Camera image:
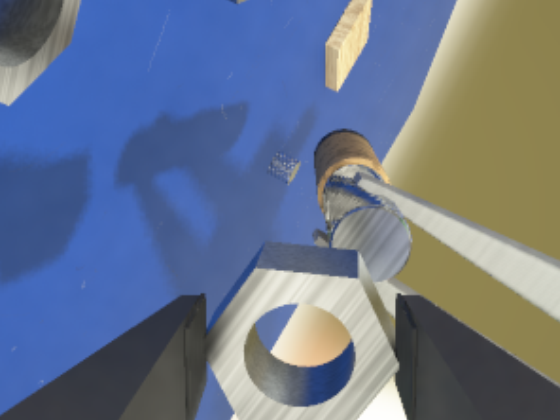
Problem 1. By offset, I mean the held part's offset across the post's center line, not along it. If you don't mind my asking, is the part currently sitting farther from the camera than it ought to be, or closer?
farther
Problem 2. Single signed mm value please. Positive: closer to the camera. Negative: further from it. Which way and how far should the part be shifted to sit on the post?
5.7
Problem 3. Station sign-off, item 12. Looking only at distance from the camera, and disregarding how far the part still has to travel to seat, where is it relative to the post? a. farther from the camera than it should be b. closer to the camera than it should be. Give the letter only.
a
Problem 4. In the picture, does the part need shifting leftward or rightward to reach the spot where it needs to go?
It needs shifting rightward.
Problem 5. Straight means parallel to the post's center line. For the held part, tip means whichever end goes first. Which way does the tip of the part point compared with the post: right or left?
Right
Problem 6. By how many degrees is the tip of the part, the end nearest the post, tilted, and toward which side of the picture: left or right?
4° to the right
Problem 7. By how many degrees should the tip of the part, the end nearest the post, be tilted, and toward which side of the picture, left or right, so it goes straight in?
4° to the left
